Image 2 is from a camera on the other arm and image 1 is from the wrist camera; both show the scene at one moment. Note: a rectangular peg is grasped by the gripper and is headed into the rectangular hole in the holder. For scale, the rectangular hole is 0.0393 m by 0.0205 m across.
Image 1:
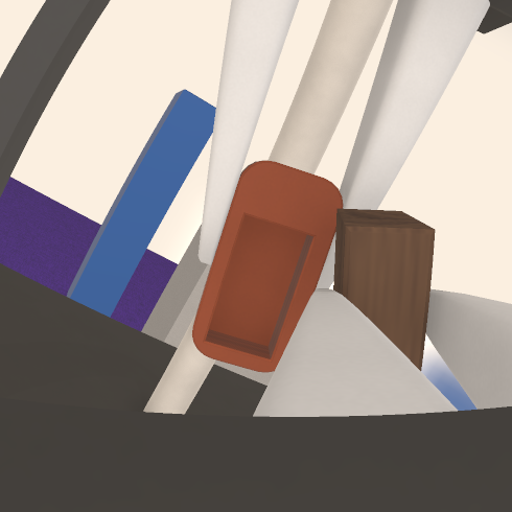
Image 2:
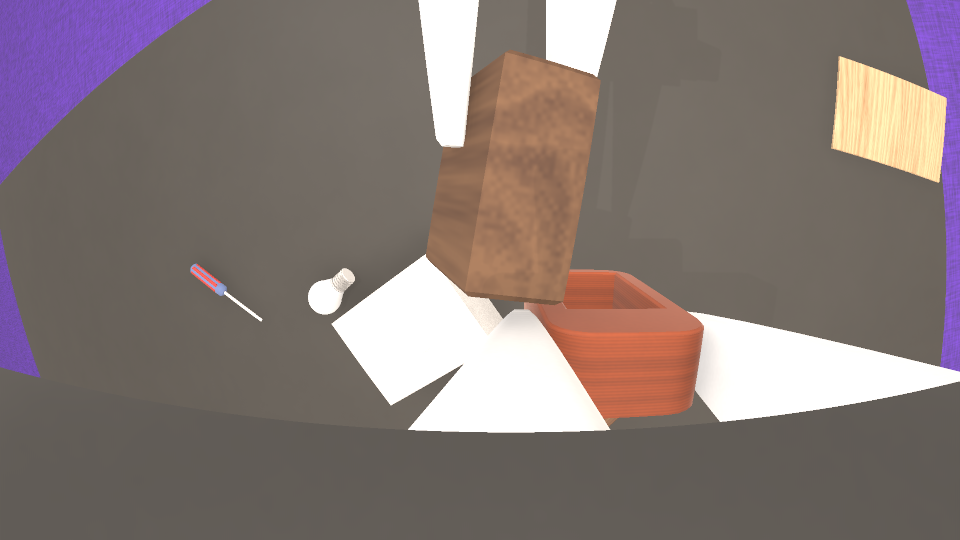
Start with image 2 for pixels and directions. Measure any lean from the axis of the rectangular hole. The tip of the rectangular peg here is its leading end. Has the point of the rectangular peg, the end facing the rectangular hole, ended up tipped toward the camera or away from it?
Toward the camera
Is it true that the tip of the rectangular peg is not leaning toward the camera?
No
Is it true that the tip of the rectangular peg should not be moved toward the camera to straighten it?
Yes
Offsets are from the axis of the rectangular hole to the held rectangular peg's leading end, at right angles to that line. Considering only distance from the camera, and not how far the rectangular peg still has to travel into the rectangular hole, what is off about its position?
It is too close to the camera
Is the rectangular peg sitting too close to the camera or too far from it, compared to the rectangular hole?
Too close
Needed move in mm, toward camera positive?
-18.0 mm
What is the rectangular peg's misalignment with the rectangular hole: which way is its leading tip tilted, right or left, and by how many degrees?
Left, 8 degrees
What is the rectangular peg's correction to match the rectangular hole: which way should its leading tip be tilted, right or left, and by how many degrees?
Right, 8 degrees
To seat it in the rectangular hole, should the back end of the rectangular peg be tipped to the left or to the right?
left
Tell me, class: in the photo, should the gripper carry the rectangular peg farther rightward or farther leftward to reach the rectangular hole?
It should carry it farther rightward.
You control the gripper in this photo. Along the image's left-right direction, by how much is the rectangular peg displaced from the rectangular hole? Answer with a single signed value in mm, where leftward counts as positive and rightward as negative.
+25.1 mm
